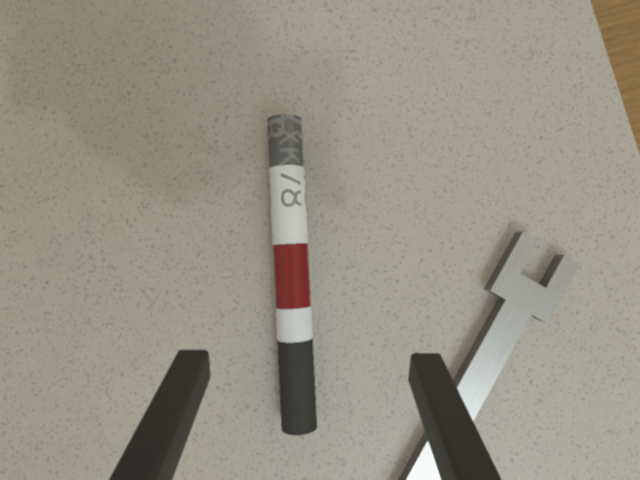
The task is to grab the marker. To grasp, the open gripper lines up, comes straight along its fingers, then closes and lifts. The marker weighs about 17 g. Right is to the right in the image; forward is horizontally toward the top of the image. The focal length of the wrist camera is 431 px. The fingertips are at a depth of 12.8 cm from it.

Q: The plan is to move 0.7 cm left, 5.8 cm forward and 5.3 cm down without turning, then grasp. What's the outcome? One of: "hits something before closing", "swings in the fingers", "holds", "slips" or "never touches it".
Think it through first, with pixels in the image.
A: Open fingertips: (224, 193) and (363, 196)
Their height above the table: 2.3 cm
Way in: clear.
Between the pads: nothing. They close 0.5 cm short of it.
Answer: never touches it
